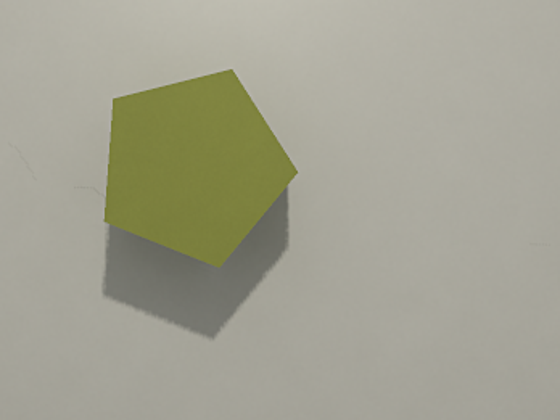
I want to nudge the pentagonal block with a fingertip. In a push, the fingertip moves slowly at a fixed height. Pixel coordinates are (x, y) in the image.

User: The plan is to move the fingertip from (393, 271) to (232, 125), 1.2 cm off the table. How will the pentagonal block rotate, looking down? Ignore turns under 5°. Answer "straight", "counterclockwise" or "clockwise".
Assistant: counterclockwise
